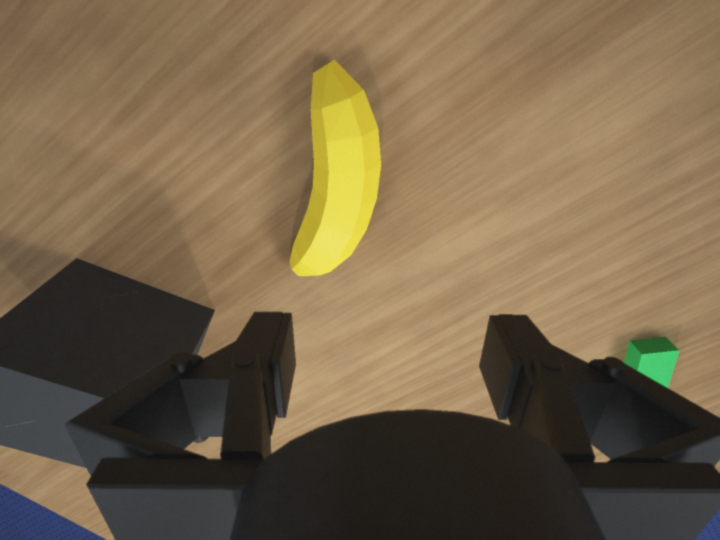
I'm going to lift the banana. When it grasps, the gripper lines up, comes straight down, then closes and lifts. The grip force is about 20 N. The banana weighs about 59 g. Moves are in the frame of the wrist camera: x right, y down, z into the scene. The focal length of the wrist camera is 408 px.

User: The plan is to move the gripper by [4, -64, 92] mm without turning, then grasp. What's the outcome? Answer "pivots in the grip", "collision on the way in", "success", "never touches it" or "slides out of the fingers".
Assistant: collision on the way in

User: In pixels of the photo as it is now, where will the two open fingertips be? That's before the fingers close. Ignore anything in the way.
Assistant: [330, 188] and [438, 189]

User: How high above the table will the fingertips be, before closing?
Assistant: 8 mm

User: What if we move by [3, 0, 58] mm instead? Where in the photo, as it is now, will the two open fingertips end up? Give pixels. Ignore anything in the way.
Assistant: [322, 316] and [451, 318]

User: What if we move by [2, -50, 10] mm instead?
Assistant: [305, 179] and [480, 182]
